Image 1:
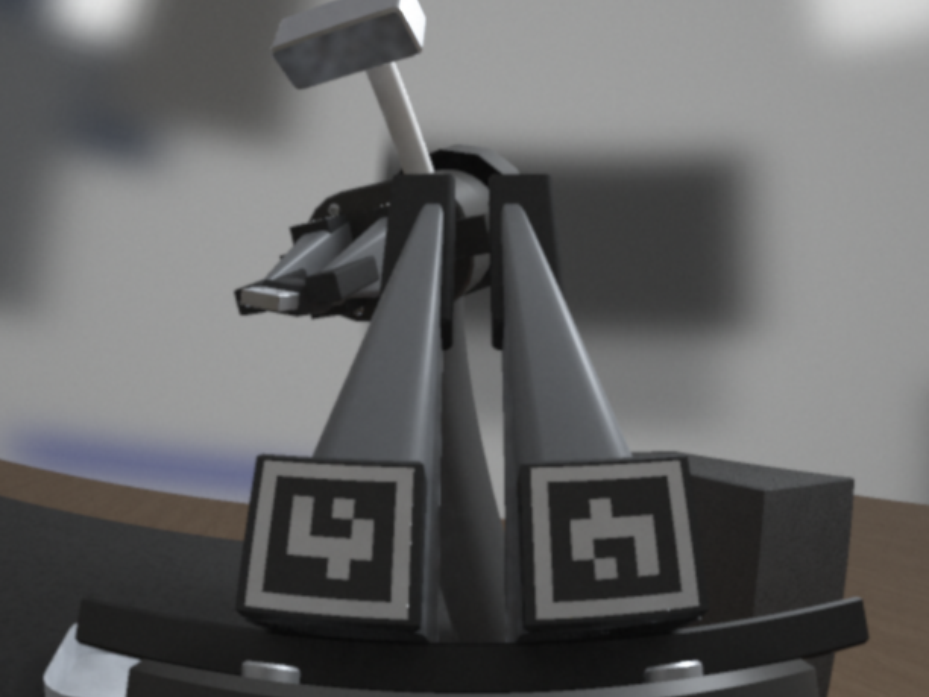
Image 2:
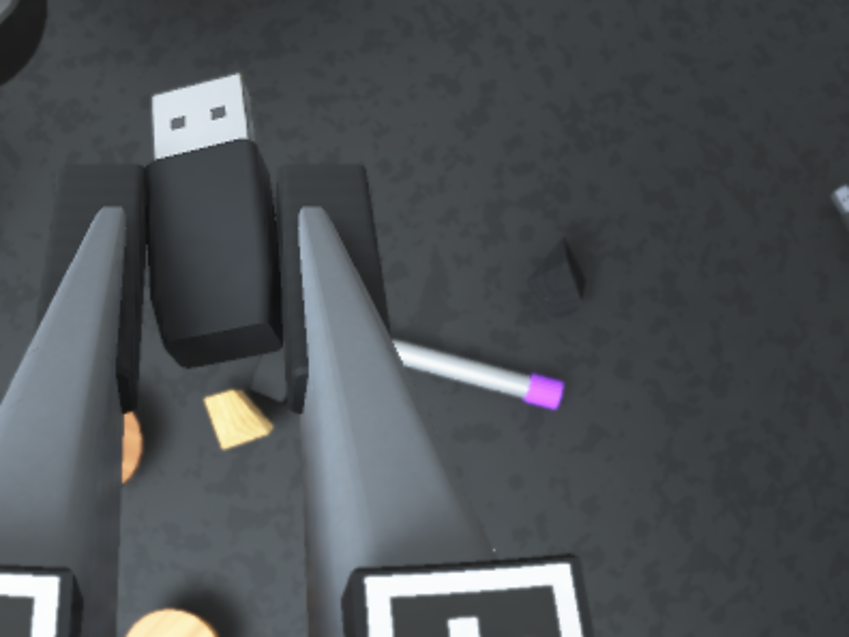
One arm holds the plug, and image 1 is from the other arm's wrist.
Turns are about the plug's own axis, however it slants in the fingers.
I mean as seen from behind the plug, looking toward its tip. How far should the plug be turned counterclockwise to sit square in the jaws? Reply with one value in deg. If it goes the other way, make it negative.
-17
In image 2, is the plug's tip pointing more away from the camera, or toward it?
away
